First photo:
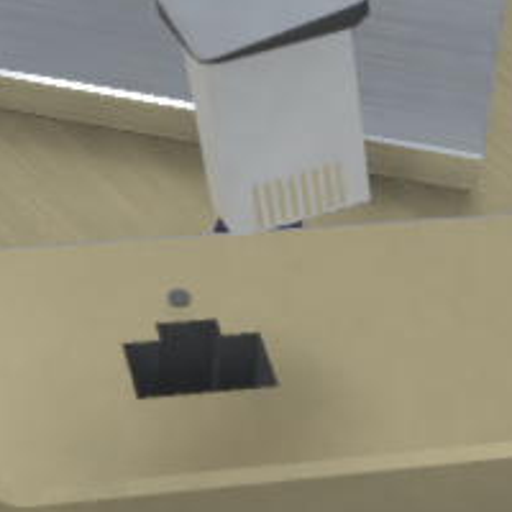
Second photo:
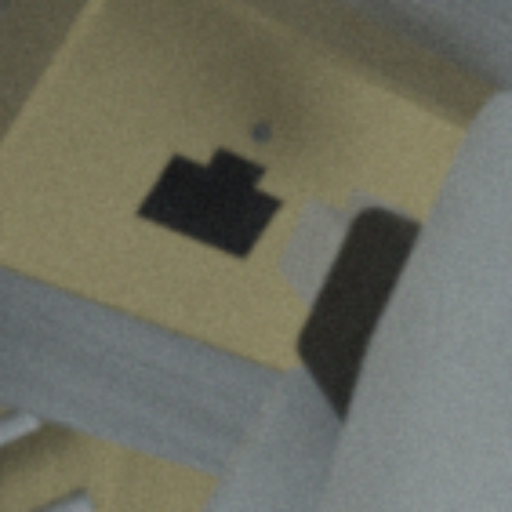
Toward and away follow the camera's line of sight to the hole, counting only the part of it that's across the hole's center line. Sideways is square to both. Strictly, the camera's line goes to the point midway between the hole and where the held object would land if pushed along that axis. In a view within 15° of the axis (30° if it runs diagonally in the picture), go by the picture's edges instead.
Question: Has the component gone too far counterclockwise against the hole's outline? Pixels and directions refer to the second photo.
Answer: Yes

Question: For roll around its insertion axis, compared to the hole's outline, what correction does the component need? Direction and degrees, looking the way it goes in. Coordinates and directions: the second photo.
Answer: Clockwise 4°

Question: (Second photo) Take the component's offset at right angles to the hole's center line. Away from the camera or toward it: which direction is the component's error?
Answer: Away from the camera.

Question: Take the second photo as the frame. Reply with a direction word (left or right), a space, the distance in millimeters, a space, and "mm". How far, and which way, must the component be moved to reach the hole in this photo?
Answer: left 9.3 mm

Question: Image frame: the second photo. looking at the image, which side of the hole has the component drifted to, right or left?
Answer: right

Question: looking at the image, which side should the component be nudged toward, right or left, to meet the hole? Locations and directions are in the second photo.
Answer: left

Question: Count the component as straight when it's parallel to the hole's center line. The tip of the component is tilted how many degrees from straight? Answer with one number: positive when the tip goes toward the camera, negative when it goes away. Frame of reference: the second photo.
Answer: -17°

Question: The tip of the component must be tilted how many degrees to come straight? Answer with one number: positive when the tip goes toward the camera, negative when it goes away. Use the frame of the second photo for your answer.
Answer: +17°

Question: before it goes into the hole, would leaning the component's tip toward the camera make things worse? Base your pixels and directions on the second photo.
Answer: no
